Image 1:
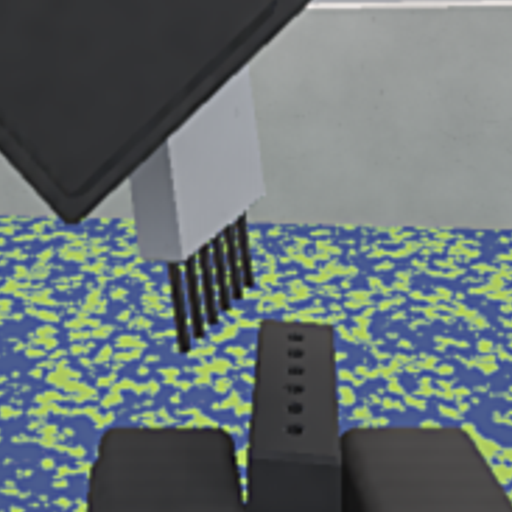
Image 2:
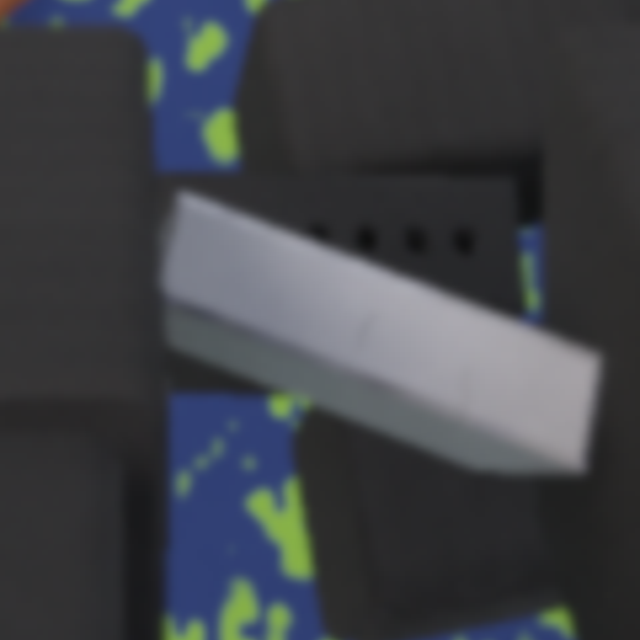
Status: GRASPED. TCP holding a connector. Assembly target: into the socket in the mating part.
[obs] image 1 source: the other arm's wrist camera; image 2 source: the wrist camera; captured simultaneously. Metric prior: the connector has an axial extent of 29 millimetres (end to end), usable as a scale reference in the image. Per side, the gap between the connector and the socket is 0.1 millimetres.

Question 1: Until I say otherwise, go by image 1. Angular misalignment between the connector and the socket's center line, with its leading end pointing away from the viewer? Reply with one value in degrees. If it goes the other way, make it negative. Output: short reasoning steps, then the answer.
If it were straight, the connector would be seen about 64° from end-on
It's seen about 69° from end-on
Its back end leans 69 - 64 = 5° away from the viewer, so its leading end points toward the viewer
=> -5
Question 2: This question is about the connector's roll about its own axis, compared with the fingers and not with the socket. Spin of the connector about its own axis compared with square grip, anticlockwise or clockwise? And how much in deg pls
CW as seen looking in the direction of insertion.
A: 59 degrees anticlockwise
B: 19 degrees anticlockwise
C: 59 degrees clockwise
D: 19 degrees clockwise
D
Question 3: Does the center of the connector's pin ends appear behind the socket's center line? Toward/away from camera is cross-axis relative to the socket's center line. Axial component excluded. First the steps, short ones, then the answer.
Image 1: leading end at (219, 316), socket at (294, 378)
Image 2: leading end at (298, 361), socket at (344, 238)
Let g be the gap along the axis, d the offset away from image 1's camera, and s the offset to the right in image 1
s ≈ -5.7 mm
In image 1 it looks 4.1 mm out along the axis: 0.88 g + 0.48 d + 0.02 s = 4.1
In image 2 it looks -5.4 mm out along the axis: 0.29 g - 0.69 d + 0.67 s = -5.4
Solving: g = 2.9 mm, d = 3.5 mm
=> yes
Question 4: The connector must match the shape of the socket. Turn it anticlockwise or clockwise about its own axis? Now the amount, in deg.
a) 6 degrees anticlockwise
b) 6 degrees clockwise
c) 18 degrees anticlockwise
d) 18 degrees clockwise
c
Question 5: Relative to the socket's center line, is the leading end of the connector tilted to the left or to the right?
right
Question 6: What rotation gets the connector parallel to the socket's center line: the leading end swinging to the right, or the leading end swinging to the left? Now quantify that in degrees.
left, 7 degrees
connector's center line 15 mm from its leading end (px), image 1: (194, 125)
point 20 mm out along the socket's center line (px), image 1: (294, 114)
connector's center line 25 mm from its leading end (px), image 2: (364, 332)
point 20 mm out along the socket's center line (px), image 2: (429, 127)
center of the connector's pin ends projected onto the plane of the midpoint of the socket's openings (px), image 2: (288, 373)
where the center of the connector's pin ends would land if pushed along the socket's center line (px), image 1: (219, 351)
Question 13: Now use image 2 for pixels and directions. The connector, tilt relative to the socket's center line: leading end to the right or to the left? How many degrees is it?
right, 4 degrees
